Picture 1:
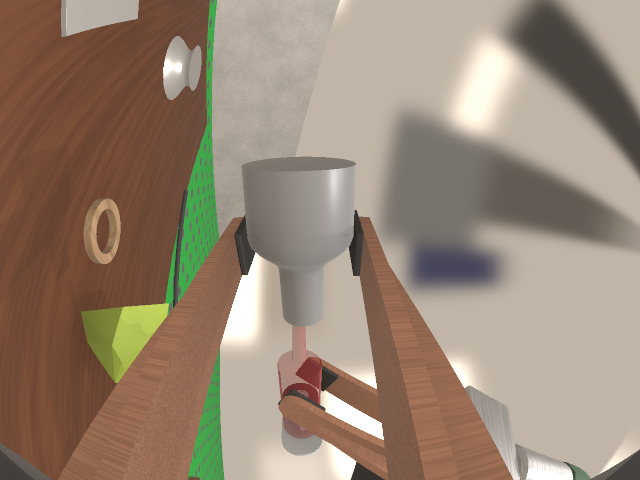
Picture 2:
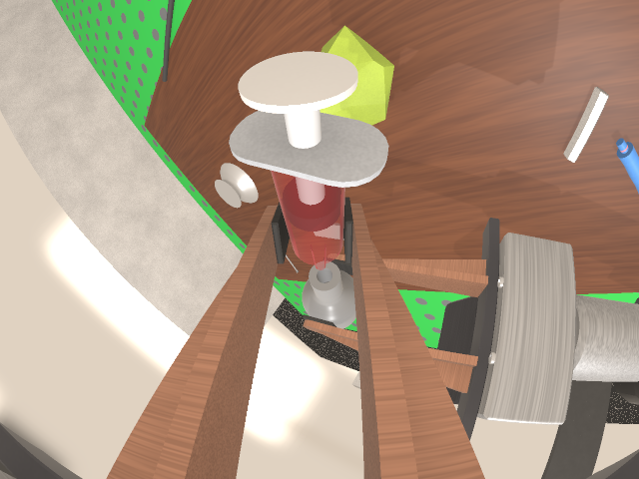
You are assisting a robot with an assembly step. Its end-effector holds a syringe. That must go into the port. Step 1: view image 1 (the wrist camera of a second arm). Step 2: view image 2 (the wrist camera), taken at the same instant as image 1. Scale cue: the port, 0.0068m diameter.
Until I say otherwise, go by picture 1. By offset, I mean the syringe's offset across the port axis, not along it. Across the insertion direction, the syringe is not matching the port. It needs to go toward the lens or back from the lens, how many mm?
Toward the lens, 1.8 mm.
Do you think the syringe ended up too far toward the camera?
No
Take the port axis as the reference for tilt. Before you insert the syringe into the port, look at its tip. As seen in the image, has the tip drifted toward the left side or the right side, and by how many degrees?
The right side, 2 degrees
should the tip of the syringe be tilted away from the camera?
no
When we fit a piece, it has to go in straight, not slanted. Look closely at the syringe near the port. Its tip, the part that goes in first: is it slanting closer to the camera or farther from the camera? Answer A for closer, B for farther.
B
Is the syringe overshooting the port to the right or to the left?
left
